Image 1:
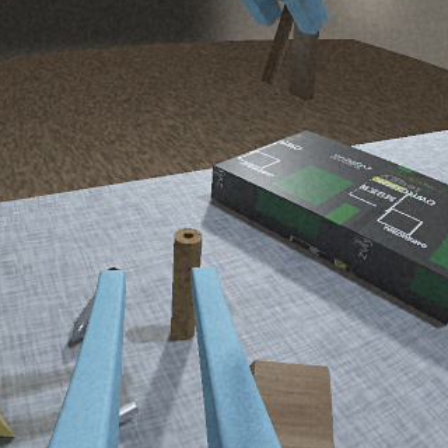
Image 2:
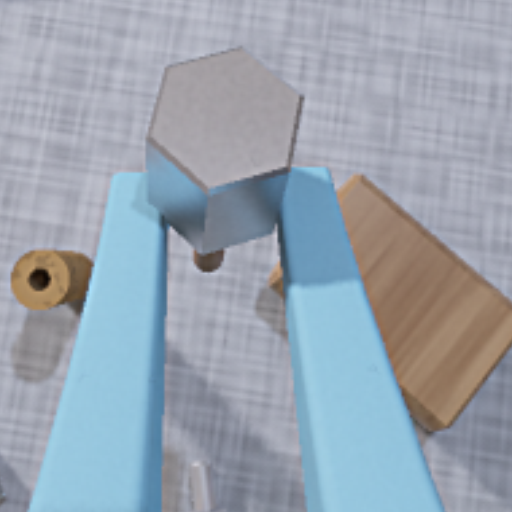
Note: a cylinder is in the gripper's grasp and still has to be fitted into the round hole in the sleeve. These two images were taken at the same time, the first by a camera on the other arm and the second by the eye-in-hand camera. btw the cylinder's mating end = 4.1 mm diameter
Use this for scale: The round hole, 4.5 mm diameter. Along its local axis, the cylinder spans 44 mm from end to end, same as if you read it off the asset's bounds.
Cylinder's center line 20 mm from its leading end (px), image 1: [287, 19]
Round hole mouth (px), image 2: [39, 279]
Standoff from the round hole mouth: 71 mm
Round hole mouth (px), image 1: [188, 235]
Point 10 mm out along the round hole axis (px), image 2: [31, 280]
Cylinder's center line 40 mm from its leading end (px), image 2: [223, 133]
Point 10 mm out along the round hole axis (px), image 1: [189, 214]
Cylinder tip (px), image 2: [208, 257]
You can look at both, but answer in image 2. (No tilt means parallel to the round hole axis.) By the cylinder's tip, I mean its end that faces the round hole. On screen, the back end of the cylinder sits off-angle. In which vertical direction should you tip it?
Down
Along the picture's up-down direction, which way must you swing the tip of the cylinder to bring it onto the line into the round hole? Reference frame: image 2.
Upward
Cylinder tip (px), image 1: [267, 82]
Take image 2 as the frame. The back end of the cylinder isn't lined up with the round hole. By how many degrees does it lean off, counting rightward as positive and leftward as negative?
+2°
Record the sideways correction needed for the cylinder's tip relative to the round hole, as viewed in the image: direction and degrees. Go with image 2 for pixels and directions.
Right, 2°
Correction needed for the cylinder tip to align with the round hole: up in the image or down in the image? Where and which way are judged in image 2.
Down
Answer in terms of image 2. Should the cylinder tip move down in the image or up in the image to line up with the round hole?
Down
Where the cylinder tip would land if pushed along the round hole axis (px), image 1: [246, 275]
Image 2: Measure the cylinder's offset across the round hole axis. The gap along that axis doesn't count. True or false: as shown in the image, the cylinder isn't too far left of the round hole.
True
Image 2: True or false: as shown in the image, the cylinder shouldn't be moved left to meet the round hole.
False
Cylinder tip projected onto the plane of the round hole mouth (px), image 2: [205, 258]
